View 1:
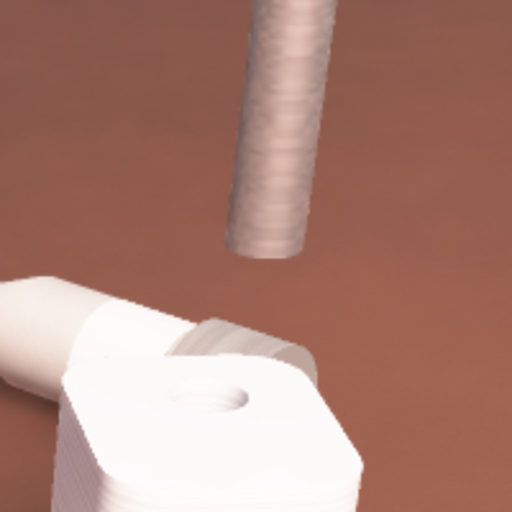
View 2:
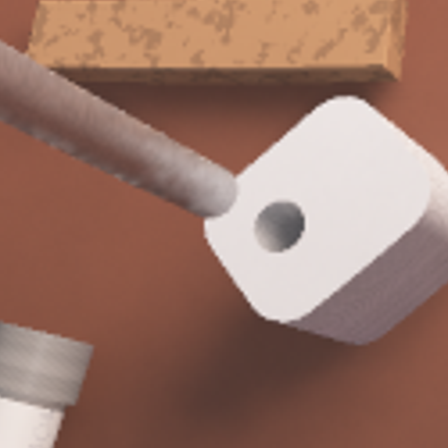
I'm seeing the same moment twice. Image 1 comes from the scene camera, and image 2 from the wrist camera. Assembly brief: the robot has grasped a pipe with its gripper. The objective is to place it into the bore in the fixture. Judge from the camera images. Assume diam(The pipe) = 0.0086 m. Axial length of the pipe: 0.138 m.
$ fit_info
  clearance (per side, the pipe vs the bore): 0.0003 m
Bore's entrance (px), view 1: [208, 395]
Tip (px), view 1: [263, 244]
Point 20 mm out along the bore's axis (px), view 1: [228, 229]
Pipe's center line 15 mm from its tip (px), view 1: [280, 114]
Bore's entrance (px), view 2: [279, 226]
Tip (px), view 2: [213, 193]
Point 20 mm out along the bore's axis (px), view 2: [231, 203]
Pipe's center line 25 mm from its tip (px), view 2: [140, 156]
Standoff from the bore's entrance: 17.3 mm
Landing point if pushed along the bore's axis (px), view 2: [255, 213]
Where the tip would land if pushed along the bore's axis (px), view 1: [245, 387]
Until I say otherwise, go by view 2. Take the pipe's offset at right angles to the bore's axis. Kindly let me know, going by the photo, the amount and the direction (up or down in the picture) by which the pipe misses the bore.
Up, 3.5 mm
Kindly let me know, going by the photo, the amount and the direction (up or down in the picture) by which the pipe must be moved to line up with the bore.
Down, 3.5 mm
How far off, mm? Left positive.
3.8 mm
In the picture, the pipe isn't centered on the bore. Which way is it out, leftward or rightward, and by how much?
Leftward, 3.8 mm
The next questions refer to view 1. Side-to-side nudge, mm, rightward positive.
-4.0 mm
